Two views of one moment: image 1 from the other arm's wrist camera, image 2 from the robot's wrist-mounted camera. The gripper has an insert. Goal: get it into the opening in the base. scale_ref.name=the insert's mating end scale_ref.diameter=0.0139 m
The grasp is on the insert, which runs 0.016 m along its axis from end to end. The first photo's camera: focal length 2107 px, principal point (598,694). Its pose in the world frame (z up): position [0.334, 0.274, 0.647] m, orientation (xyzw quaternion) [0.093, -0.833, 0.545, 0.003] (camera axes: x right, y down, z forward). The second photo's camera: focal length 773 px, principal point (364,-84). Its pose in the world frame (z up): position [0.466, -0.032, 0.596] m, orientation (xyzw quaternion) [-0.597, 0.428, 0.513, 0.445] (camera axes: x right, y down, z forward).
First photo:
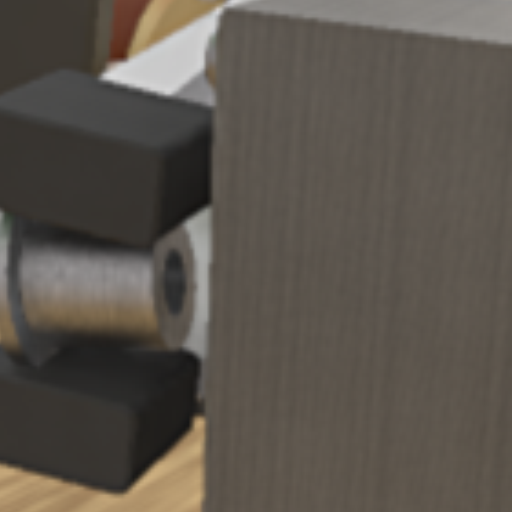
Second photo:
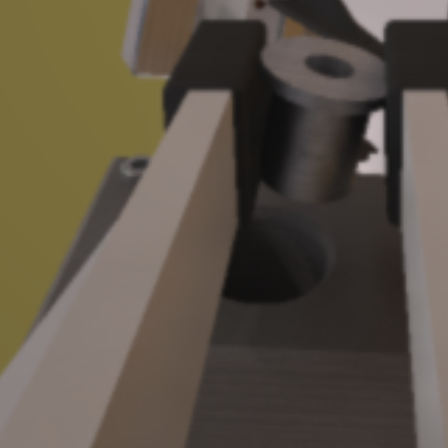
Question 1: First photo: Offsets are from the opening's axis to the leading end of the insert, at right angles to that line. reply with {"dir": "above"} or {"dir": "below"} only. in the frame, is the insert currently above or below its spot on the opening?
{"dir": "below"}
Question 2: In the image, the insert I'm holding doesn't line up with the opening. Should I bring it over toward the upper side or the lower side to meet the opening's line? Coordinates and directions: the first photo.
upper
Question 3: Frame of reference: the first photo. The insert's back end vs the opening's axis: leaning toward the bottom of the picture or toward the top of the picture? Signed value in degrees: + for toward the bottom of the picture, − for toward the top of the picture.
7
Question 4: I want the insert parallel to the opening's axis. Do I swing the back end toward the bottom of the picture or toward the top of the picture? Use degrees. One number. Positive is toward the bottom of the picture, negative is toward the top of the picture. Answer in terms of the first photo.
-7
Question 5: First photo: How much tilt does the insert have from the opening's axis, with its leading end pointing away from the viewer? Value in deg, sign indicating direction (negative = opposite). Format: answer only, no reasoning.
-1
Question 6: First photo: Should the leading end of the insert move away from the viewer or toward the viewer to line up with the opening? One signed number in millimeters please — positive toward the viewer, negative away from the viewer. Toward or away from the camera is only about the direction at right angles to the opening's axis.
-4.6
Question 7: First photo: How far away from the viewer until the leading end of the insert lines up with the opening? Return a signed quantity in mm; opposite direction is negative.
4.6
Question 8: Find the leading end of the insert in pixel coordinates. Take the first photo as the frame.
(174,282)
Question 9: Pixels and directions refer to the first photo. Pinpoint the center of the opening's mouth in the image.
(270,235)
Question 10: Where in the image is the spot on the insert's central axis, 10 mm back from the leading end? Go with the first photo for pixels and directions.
(83,280)
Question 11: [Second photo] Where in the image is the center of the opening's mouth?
(262,250)
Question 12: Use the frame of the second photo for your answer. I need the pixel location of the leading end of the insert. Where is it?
(305,173)
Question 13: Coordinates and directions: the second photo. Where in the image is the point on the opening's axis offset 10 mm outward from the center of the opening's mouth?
(268,184)
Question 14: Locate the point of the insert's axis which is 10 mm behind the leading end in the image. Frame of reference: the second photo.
(320,108)
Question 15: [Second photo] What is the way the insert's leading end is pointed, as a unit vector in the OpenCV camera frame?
[-0.22, 0.95, 0.21]
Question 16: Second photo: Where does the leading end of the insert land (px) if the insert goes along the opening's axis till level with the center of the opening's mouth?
(299,224)
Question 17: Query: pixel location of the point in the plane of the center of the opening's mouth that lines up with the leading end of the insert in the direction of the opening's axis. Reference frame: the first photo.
(251,293)
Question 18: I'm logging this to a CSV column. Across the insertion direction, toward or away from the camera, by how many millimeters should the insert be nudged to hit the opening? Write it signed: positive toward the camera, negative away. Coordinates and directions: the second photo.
6.0
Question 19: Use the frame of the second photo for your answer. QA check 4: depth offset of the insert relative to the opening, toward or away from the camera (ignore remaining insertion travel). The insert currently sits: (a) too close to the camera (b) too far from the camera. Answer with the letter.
b
